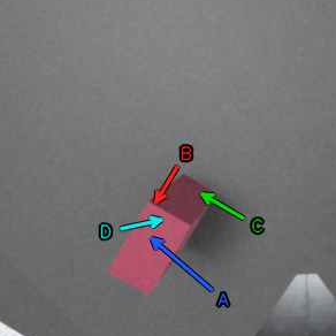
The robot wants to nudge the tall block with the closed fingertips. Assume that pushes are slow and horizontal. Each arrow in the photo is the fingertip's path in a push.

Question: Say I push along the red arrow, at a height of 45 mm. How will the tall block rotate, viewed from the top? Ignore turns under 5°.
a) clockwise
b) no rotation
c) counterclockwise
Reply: c
